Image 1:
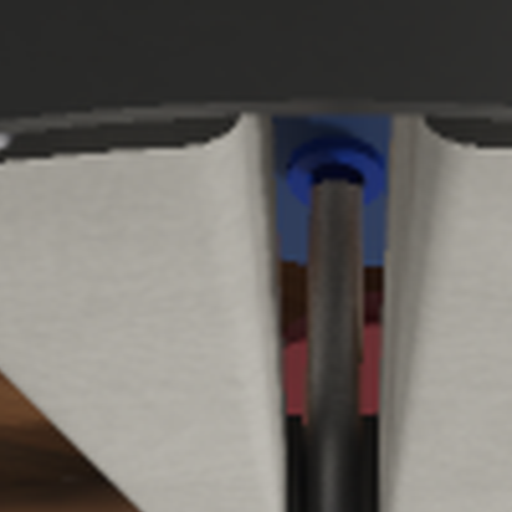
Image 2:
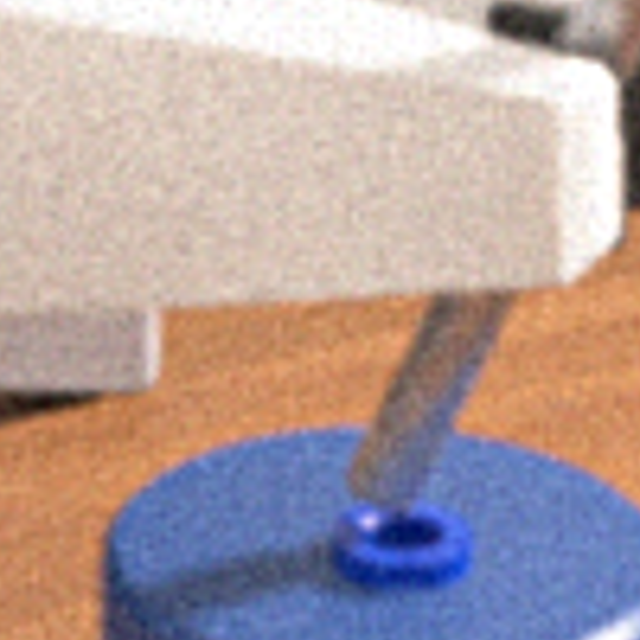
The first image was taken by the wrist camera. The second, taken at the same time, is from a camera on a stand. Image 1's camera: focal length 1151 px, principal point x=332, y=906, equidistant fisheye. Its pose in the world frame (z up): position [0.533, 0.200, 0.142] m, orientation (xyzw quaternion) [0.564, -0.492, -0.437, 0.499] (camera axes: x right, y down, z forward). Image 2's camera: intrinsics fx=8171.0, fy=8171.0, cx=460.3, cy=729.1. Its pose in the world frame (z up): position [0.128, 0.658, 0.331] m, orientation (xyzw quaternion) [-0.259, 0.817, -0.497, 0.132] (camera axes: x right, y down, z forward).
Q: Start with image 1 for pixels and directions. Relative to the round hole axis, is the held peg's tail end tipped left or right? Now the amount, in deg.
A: 1 degree left
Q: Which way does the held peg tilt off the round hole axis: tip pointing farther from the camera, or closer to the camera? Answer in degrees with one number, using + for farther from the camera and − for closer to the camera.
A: -22
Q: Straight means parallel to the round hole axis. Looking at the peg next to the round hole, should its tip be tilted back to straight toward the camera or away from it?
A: Its tip should be tilted back away from the camera.
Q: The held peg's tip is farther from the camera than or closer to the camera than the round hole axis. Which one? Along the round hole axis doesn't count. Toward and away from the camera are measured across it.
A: closer
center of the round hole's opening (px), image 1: x=336, y=181
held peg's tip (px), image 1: x=336, y=191
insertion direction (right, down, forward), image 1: [0.00, -0.99, 0.12]
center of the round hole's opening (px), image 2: x=402, y=532
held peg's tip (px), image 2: x=381, y=487
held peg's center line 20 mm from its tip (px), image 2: x=477, y=291
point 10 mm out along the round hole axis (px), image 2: x=407, y=415
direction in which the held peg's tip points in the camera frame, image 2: [-0.37, 0.72, 0.58]
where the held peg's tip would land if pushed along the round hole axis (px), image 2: x=379, y=526
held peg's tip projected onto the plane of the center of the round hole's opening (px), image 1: x=336, y=170
